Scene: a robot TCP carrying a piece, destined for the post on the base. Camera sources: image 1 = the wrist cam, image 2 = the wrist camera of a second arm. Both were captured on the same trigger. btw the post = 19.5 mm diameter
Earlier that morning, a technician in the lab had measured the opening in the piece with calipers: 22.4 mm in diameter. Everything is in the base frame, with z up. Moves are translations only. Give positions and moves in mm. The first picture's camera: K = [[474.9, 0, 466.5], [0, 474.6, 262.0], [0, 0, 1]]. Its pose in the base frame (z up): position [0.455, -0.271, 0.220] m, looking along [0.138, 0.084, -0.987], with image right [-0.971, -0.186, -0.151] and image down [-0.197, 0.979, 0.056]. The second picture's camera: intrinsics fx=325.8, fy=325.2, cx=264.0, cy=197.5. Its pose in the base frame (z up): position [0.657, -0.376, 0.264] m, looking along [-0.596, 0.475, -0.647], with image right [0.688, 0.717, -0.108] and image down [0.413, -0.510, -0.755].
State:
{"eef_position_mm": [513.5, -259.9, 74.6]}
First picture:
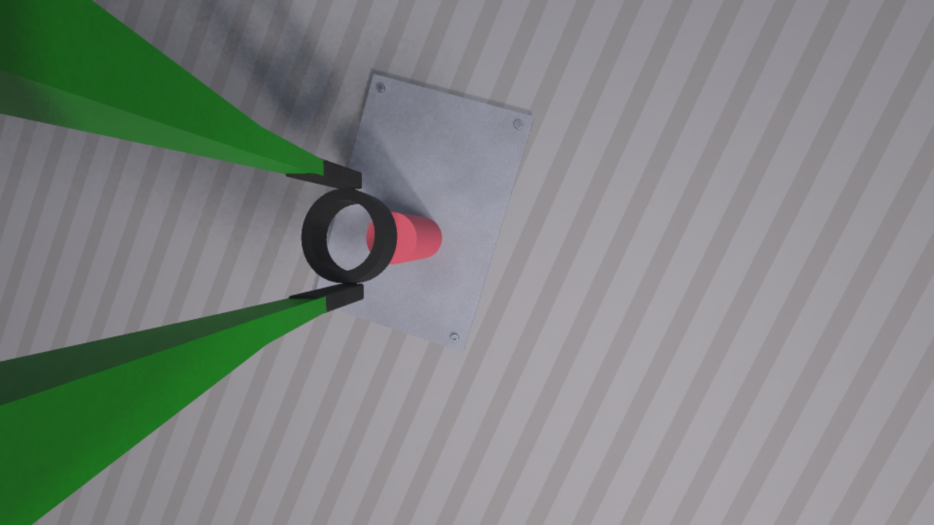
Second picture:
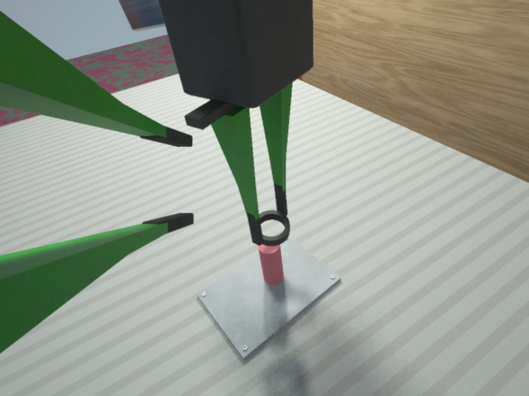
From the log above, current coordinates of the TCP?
[513.5, -259.9, 74.6]
